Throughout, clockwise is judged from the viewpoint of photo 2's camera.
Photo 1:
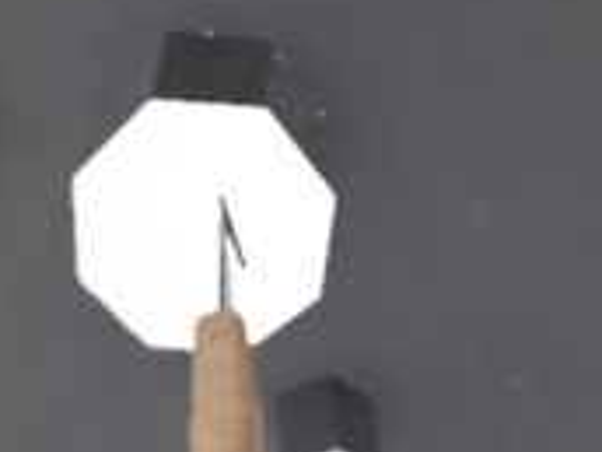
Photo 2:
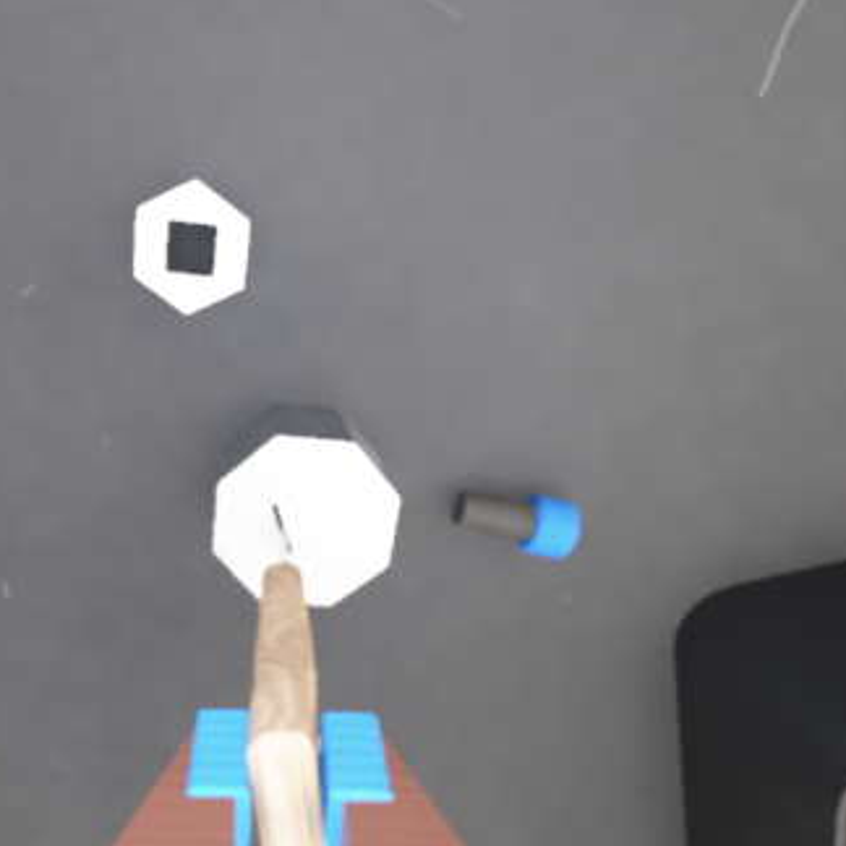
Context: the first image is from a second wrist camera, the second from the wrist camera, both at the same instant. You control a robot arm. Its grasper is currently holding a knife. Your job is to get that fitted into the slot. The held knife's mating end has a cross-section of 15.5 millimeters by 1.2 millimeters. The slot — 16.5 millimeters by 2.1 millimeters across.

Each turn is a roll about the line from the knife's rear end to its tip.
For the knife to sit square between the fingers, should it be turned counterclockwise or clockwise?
Clockwise
